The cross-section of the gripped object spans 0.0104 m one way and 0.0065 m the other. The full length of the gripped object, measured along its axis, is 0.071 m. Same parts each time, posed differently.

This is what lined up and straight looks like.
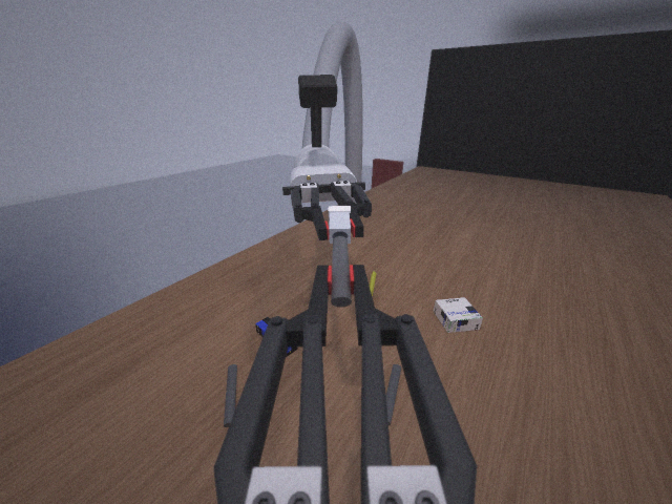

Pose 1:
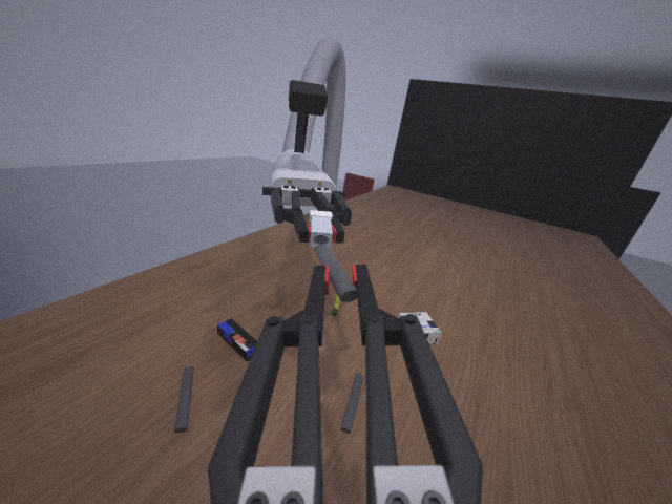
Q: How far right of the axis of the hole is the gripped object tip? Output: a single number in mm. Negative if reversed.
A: -0.3
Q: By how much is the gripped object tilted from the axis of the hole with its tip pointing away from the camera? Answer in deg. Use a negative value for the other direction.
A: 5
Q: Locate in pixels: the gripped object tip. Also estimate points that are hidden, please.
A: (321, 248)
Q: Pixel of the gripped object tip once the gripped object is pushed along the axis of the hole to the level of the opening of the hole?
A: (320, 242)
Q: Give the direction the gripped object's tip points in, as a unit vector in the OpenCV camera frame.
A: [-0.25, -0.35, 0.90]

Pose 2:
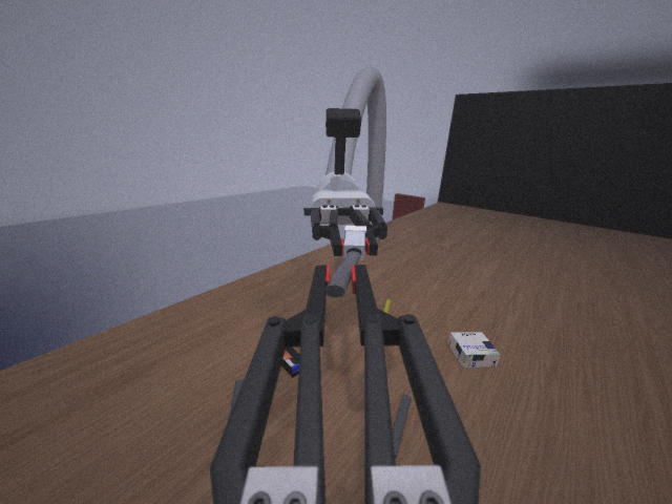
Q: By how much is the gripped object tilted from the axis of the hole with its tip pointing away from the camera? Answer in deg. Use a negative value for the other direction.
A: 8
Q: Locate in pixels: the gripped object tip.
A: (353, 255)
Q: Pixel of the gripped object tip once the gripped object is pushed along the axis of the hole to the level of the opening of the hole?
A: (354, 250)
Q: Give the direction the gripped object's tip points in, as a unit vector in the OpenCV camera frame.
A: [0.19, -0.24, 0.95]

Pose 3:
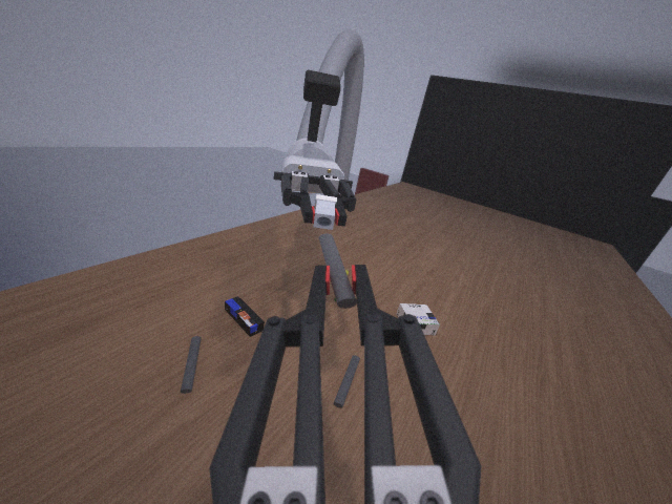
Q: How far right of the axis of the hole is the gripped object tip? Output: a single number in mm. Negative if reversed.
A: 2.3
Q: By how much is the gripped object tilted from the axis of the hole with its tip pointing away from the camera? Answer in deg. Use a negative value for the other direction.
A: -3
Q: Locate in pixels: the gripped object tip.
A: (325, 237)
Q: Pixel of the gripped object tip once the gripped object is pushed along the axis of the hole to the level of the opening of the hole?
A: (326, 222)
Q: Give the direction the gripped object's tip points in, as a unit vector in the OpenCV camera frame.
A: [-0.18, -0.52, 0.84]

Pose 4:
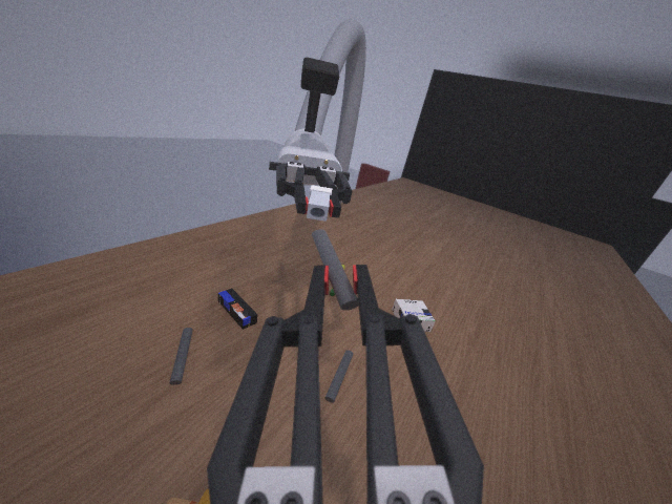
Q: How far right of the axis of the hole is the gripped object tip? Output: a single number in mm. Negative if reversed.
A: 3.2
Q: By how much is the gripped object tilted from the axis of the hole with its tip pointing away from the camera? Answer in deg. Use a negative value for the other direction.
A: -5
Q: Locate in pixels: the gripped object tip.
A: (318, 233)
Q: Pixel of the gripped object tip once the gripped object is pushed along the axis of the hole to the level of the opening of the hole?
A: (320, 218)
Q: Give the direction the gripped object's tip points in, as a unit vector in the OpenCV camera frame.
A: [-0.27, -0.57, 0.77]

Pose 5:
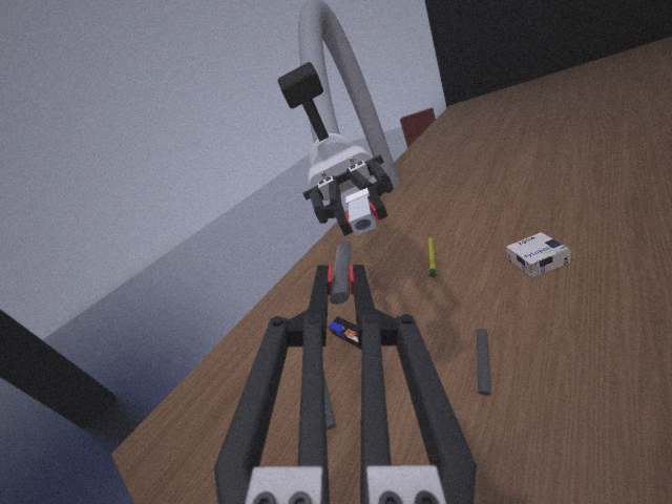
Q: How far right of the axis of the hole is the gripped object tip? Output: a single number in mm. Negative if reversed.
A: -14.2
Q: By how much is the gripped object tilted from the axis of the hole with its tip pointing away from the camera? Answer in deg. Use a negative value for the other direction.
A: 9
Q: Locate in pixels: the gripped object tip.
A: (344, 246)
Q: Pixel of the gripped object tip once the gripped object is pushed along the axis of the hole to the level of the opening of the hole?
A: (344, 244)
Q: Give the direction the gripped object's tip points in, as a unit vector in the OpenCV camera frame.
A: [0.06, -0.39, 0.92]

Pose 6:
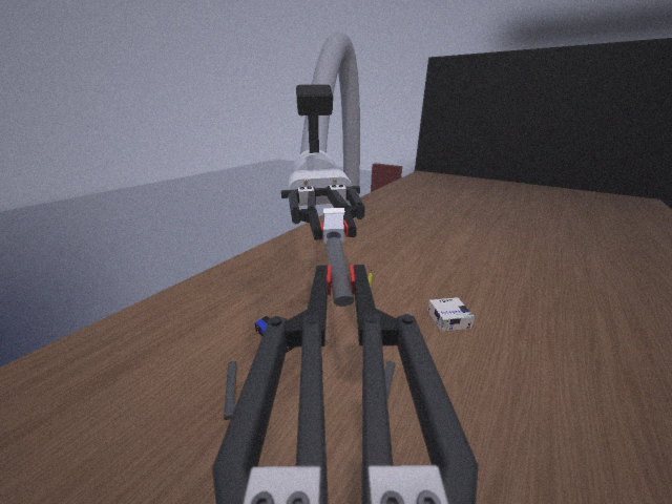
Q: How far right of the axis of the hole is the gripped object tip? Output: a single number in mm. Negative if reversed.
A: 0.1
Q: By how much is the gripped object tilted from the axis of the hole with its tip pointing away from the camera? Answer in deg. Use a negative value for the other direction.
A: 0
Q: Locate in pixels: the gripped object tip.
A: (333, 241)
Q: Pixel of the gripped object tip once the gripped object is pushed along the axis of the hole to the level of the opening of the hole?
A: (334, 230)
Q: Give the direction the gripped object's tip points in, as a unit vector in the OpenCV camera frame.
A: [-0.08, -0.46, 0.89]
